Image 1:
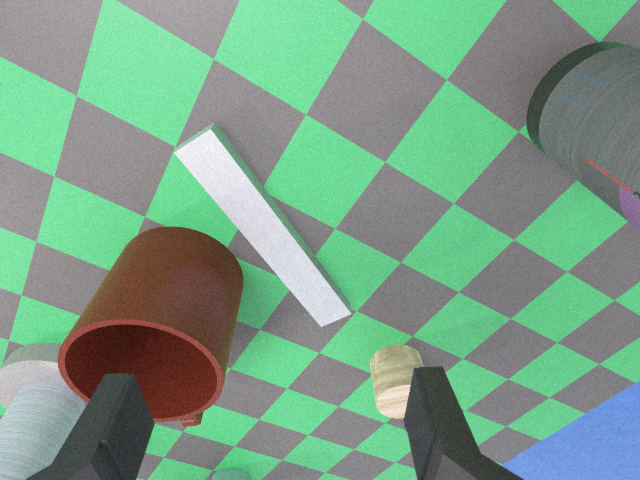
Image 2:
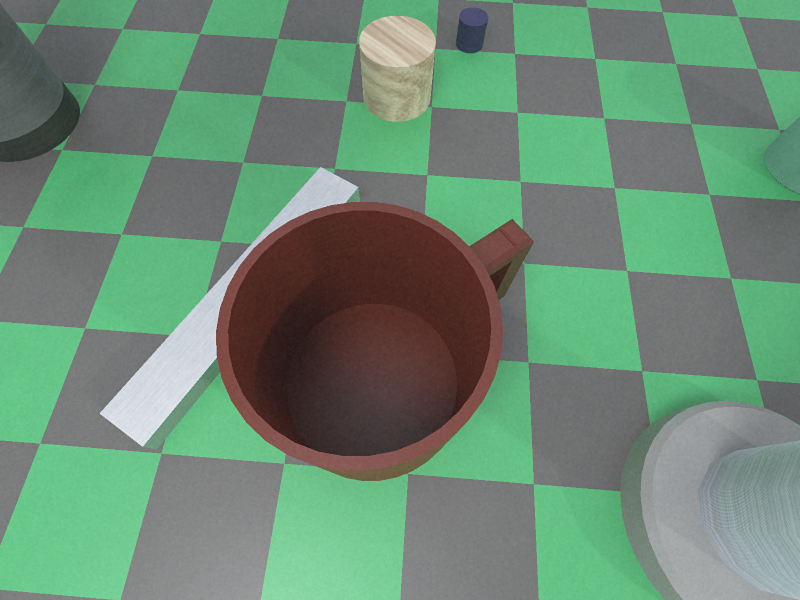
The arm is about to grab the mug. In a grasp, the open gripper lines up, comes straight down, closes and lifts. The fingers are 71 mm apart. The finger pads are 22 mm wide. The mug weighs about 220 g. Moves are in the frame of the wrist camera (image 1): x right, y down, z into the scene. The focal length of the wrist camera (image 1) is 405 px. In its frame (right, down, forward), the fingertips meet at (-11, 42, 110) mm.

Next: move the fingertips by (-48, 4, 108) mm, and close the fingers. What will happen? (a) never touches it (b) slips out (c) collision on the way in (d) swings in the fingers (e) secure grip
e

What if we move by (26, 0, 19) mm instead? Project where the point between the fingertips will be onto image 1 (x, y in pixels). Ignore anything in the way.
(367, 373)

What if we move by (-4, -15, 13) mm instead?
(269, 331)

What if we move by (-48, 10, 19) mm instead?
(133, 405)

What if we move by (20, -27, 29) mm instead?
(345, 283)

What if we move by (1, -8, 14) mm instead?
(285, 352)

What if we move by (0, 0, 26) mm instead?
(285, 366)

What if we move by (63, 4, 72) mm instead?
(435, 343)

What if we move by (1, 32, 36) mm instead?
(291, 446)
